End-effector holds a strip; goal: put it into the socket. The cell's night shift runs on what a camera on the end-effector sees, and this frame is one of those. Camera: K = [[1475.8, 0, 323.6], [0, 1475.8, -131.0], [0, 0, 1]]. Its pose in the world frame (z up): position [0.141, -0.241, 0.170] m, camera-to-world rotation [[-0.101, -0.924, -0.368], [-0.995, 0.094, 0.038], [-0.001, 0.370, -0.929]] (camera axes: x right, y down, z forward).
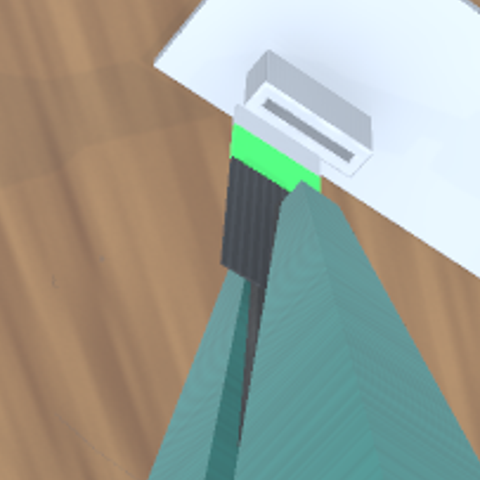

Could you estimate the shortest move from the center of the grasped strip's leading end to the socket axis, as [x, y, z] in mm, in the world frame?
[-2.9, -3.4, 0.0]
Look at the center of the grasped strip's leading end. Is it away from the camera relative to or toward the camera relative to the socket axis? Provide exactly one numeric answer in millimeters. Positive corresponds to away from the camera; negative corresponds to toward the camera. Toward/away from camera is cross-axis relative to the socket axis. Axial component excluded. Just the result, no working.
-2.4
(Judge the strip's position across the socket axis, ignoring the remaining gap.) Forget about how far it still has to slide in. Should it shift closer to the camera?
No
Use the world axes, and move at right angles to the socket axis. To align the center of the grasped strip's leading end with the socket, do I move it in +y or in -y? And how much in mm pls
-y, 3.4 mm
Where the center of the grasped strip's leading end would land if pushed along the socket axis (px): [279, 114]
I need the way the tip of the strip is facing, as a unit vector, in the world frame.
[0.09, -0.01, -1.00]
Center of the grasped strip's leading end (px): [278, 131]
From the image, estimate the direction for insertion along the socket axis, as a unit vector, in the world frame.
[0.00, 0.00, -1.00]
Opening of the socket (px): [308, 132]
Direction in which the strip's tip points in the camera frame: [0.00, -0.45, 0.89]
